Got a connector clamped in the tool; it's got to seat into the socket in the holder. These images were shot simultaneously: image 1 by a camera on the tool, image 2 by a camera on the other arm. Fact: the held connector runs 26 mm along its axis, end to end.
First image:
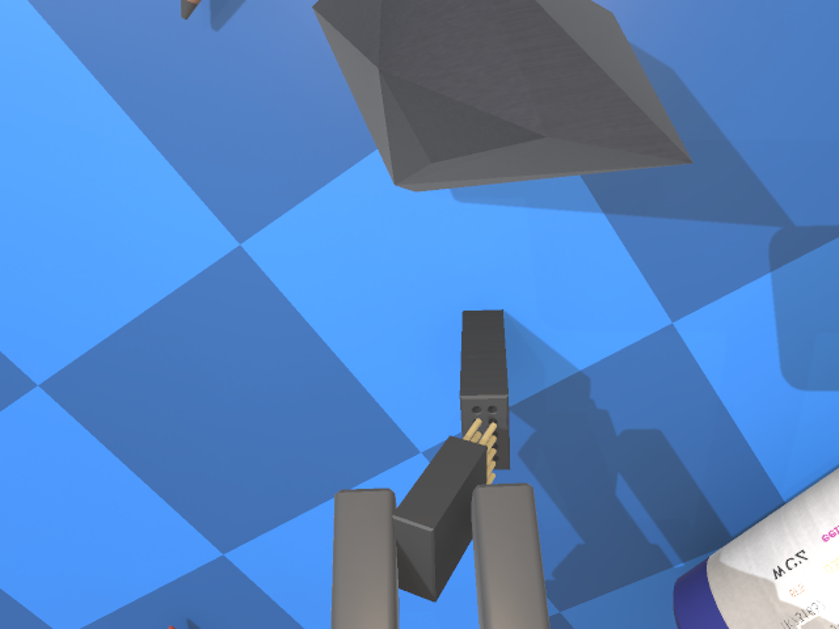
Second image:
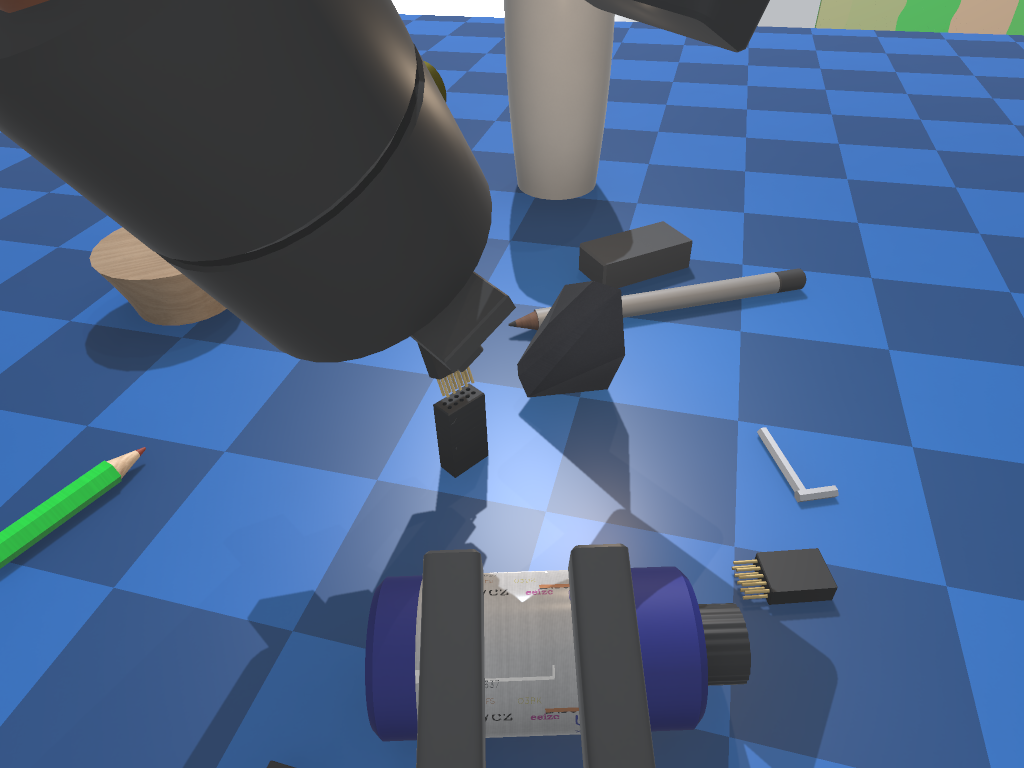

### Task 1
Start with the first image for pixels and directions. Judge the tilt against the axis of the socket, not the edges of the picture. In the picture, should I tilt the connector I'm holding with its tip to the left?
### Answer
Yes

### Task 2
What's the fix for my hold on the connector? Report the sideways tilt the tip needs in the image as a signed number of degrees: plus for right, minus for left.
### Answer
-23°

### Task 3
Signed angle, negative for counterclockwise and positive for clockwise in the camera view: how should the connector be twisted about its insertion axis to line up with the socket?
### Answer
-3°
